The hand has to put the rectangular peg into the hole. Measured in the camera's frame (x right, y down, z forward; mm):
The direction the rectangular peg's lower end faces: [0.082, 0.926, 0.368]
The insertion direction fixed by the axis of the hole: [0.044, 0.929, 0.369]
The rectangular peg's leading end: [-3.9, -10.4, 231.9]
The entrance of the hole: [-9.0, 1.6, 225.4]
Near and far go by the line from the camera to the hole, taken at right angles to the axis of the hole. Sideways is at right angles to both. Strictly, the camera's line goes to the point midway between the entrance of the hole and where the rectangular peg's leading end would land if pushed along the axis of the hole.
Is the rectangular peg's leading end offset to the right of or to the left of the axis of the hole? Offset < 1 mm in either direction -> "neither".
right

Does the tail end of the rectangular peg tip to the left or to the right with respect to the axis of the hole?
left

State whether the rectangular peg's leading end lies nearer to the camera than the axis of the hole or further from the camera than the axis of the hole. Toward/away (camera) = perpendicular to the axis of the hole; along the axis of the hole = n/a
further
